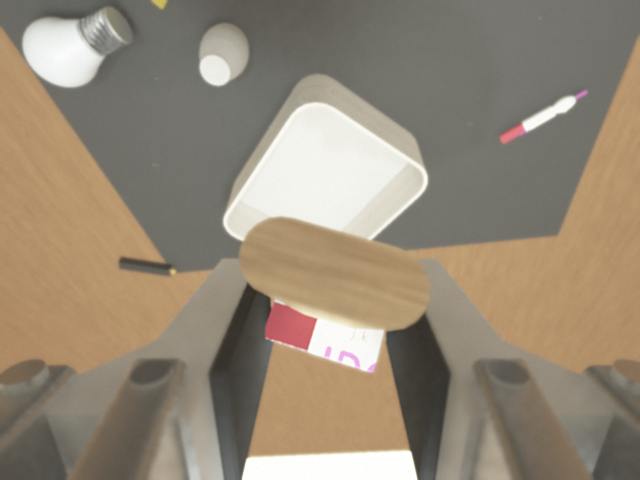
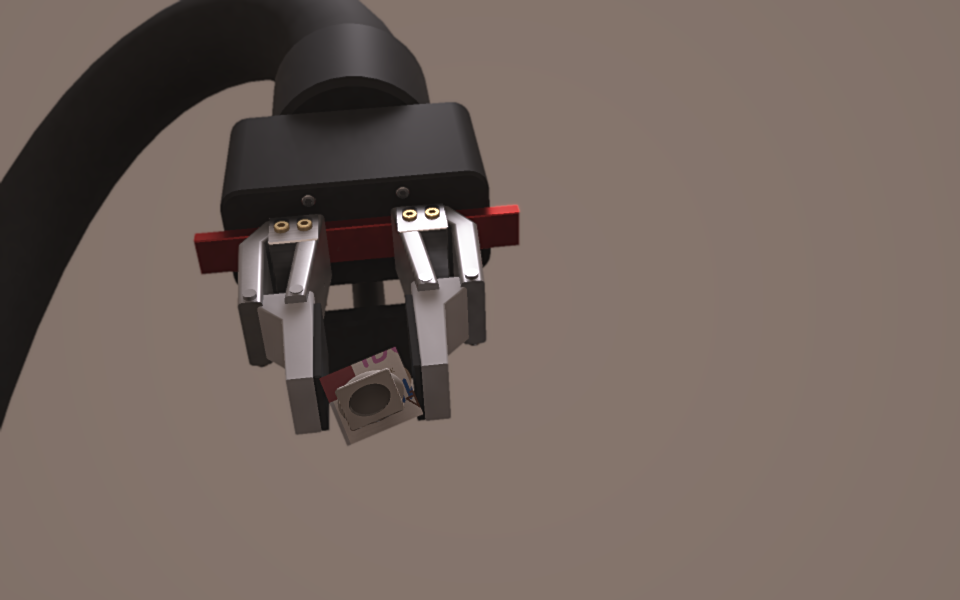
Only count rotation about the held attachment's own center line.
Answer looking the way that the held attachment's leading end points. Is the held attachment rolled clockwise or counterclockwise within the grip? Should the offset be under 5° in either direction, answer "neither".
clockwise
